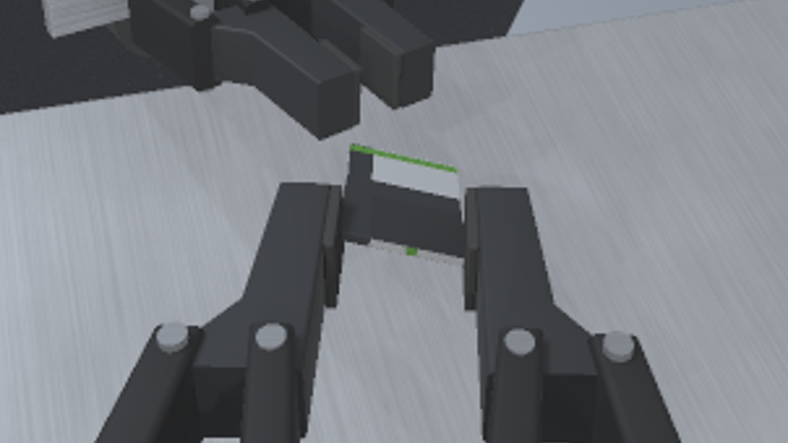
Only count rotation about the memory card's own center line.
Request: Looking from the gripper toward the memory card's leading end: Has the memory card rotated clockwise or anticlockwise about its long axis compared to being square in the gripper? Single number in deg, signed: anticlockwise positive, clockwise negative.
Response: -14

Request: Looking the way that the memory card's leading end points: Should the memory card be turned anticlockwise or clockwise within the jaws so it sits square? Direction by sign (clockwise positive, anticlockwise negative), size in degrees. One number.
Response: -14

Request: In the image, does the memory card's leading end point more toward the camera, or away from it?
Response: Away
